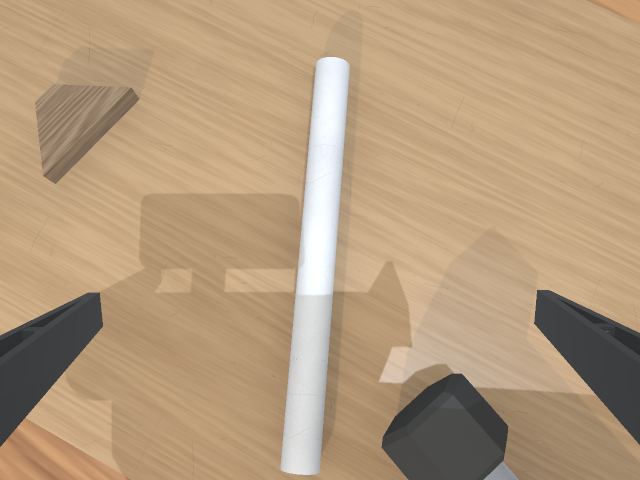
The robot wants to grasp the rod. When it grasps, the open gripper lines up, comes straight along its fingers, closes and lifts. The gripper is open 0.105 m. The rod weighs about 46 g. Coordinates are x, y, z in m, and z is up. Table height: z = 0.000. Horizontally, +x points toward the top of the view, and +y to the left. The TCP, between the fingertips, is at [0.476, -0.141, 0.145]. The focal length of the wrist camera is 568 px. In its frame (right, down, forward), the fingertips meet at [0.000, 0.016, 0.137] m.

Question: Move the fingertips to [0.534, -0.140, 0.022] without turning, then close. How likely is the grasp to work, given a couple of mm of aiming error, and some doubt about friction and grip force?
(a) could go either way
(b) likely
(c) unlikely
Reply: c

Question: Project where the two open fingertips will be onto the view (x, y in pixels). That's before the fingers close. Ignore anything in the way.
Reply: [206, 208] and [426, 206]

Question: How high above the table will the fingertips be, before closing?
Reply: 0.022 m
